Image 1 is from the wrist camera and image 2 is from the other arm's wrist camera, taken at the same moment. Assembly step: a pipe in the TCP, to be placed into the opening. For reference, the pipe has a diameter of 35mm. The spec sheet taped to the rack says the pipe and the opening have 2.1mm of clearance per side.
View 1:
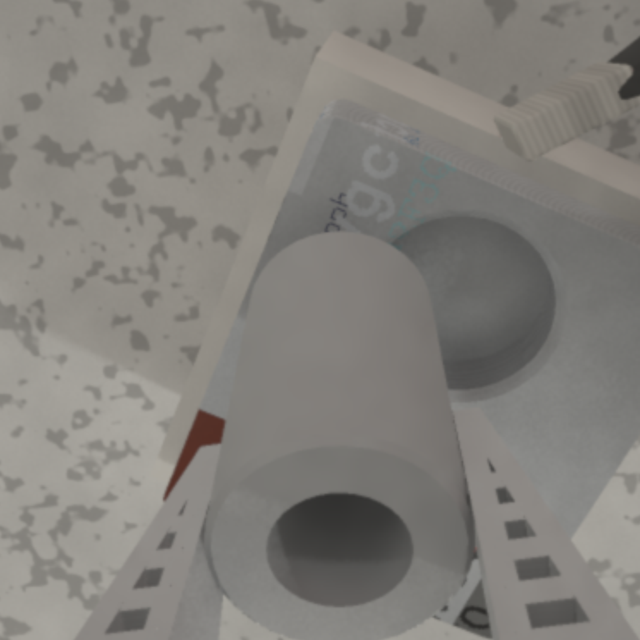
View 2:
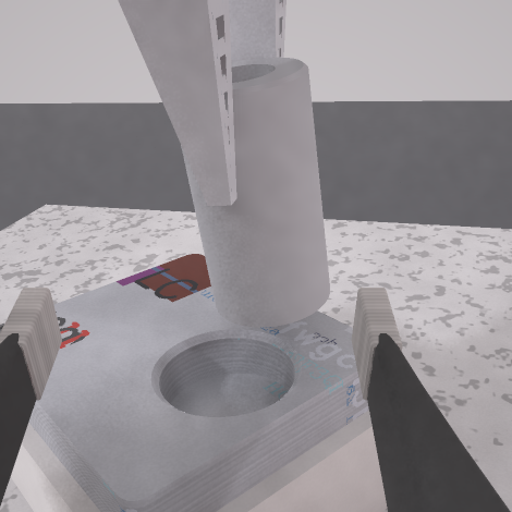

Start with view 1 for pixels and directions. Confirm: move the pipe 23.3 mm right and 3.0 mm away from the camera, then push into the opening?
Not yet. Swing the pipe's back end 5 degrees left and 3 degrees towards the camera, pivoting on its tip. Then make that move, and push it straight in.
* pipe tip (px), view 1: [340, 316]
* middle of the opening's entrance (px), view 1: [459, 310]
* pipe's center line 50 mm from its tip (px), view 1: [339, 480]
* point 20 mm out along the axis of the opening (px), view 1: [462, 355]
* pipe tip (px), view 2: [272, 294]
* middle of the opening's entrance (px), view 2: [226, 368]
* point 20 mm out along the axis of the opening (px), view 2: [220, 307]
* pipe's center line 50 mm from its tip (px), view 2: [246, 131]
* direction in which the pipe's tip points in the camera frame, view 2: [0.15, 0.85, 0.51]
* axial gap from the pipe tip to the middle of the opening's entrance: 13.4 mm
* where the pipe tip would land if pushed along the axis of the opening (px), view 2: [274, 331]
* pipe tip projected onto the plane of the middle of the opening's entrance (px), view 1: [346, 288]

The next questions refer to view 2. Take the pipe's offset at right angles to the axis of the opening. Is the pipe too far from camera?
Yes
